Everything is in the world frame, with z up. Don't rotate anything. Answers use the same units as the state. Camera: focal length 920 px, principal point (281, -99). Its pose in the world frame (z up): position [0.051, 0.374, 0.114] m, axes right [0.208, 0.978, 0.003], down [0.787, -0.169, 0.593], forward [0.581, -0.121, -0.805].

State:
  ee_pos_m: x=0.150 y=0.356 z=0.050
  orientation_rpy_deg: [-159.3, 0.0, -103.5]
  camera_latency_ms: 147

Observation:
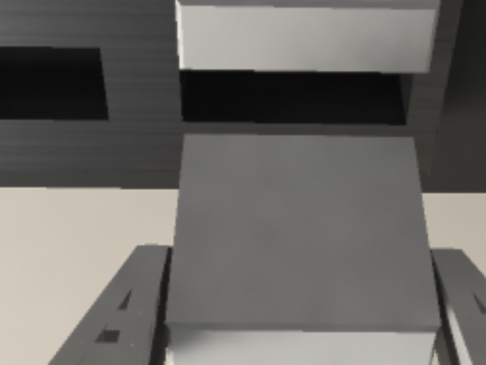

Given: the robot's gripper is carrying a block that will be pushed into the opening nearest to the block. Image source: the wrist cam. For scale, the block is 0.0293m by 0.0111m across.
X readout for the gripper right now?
0.150 m

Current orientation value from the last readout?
[-159.3, 0.0, -103.5]

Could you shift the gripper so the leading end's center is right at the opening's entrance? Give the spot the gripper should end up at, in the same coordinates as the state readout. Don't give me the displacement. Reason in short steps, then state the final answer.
Now at x=0.150 y=0.356 z=0.050
Move by x=0.001 y=0.000 z=-0.014
x: 0.150 + 0.001 = 0.151
y: 0.356 + 0.000 = 0.356
z: 0.050 - 0.014 = 0.036
Answer: x=0.151 y=0.356 z=0.036
